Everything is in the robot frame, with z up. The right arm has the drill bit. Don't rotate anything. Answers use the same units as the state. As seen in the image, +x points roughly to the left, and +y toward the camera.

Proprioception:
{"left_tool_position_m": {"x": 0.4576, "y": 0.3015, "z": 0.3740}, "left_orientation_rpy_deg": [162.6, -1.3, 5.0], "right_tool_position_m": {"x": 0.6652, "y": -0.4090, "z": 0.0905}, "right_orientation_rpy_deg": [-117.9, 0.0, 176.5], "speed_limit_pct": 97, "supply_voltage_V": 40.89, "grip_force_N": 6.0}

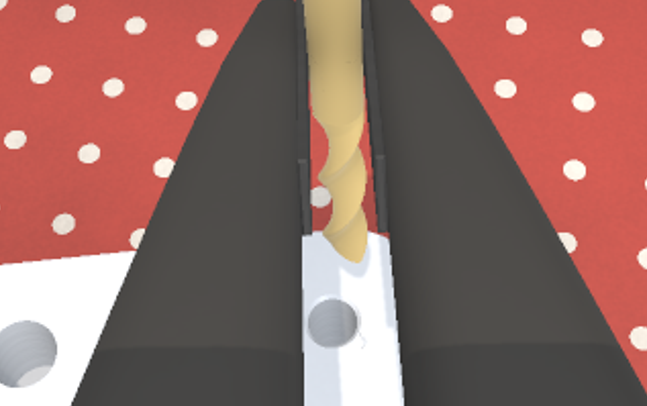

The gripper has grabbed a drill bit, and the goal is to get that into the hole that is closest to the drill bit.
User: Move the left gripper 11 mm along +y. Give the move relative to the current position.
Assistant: {"x": 0.0000, "y": 0.0110, "z": 0.0000}
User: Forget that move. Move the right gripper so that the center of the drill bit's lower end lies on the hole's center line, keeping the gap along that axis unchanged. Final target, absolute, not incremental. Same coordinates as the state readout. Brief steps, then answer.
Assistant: Now at {"x": 0.6652, "y": -0.4090, "z": 0.0905}
Move by {"x": 0.0024, "y": 0.0039, "z": 0.0000}
x: 0.6652 + 0.0024 = 0.6676
y: -0.4090 + 0.0039 = -0.4051
z: 0.0905 + 0.0000 = 0.0905
So: {"x": 0.6676, "y": -0.4051, "z": 0.0905}
